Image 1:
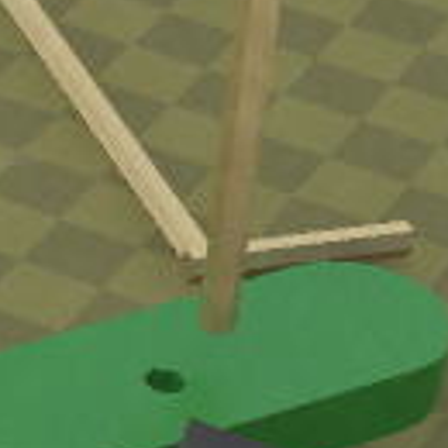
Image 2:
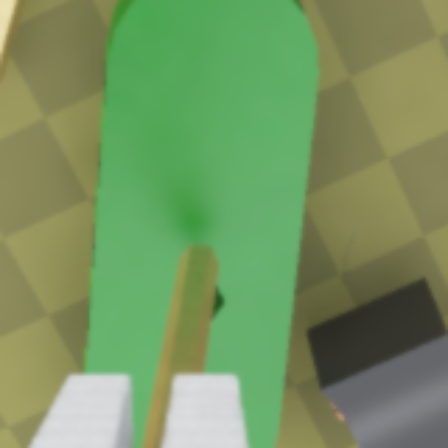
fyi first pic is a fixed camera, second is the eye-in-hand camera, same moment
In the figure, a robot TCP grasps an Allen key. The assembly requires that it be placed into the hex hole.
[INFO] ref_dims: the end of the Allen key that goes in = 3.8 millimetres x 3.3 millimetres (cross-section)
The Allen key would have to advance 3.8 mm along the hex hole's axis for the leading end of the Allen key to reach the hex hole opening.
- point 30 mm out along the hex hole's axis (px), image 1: (217, 117)
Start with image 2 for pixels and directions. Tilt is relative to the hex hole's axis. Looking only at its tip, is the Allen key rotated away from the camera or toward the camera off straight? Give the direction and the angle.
Away from the camera, 2°
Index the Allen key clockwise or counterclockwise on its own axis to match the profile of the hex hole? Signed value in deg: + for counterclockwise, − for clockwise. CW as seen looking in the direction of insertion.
2
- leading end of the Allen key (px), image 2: (199, 260)
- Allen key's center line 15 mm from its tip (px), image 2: (188, 326)
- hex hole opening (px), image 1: (164, 380)
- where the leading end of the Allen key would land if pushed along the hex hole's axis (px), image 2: (197, 244)
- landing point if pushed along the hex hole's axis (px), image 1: (210, 359)
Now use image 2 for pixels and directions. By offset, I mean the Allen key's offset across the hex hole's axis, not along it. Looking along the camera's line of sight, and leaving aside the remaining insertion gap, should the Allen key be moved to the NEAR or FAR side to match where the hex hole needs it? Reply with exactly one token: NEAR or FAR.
FAR
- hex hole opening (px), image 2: (202, 301)
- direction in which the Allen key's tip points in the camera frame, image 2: [0.00, -0.33, 0.94]
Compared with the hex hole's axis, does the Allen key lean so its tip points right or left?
right
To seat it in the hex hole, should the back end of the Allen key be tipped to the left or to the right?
right
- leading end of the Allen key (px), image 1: (216, 327)
